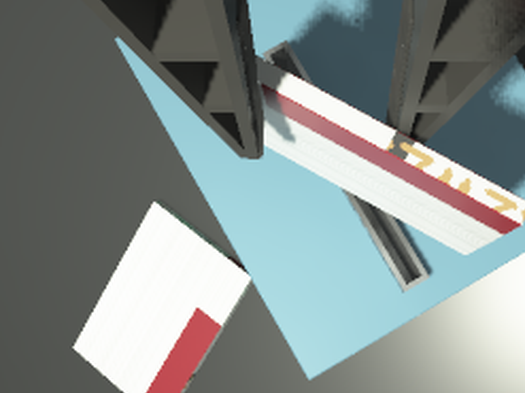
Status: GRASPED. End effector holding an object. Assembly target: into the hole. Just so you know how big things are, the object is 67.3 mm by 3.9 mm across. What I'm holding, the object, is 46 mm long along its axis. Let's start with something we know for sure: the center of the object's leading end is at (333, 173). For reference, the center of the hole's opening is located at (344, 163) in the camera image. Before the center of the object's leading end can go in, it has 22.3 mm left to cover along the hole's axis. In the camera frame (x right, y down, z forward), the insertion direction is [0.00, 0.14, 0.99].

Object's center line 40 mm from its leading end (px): (335, 121)
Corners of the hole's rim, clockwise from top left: (269, 55), (284, 46), (422, 275), (406, 284)
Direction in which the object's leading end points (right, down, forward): [0.00, 0.14, 0.99]
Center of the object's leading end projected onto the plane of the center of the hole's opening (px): (332, 192)
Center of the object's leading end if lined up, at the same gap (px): (346, 140)
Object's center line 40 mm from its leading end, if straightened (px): (335, 121)
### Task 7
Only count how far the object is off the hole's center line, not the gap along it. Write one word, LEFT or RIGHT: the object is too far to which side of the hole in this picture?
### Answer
LEFT
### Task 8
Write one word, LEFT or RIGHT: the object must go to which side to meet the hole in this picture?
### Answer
RIGHT
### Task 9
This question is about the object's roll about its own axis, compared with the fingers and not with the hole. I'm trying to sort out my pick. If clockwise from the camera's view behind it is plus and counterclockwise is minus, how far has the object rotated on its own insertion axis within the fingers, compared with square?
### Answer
29°
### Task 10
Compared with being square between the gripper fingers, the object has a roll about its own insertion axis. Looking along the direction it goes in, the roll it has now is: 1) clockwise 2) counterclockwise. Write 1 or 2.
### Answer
1
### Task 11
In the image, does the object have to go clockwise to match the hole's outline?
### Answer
Yes.
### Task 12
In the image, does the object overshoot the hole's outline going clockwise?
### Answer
No.
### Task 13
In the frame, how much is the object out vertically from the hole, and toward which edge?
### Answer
7 mm, toward the bottom edge
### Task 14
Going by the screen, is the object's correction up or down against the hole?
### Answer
The correction is up on the screen.
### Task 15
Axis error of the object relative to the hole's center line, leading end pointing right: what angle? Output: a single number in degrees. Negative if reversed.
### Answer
0
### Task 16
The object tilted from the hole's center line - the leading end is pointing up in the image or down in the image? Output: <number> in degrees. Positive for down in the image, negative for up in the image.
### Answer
0
